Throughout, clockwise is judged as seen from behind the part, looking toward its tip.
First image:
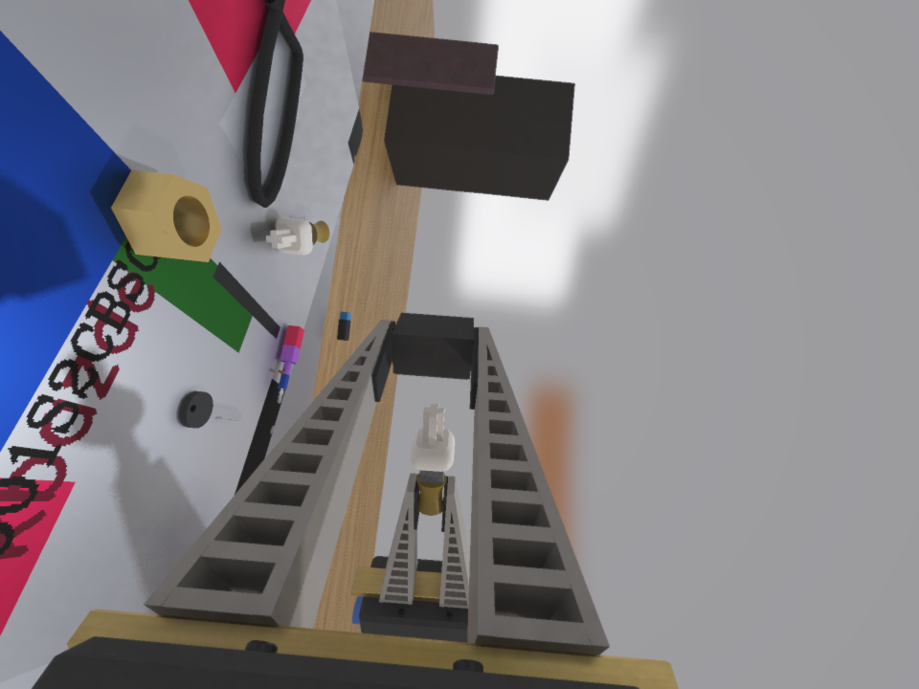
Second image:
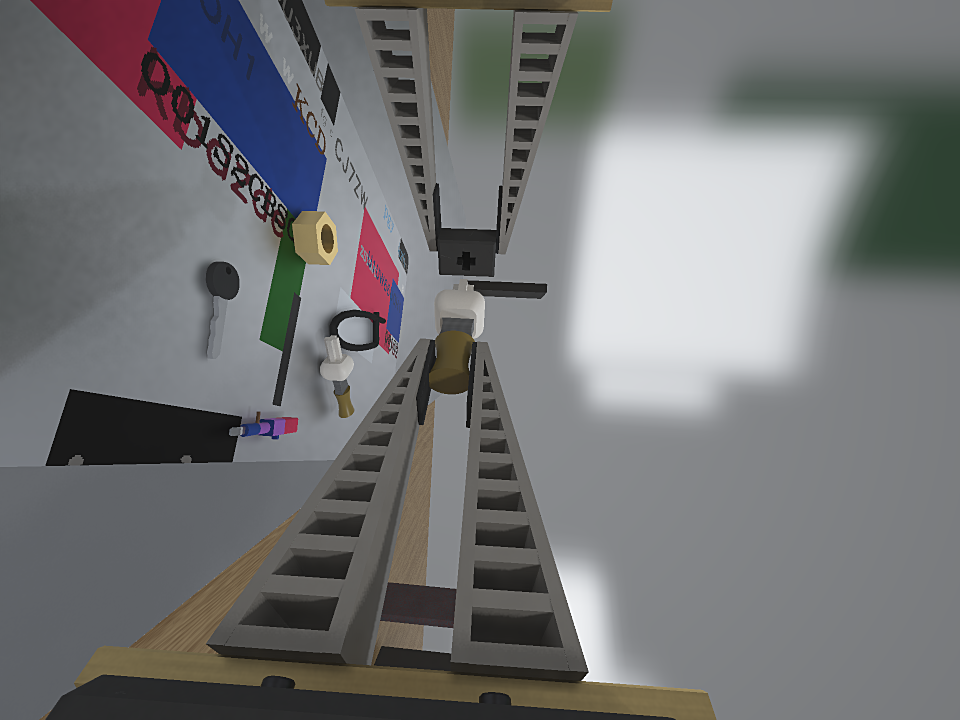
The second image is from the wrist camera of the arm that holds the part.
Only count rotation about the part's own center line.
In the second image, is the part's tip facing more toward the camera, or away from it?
Away
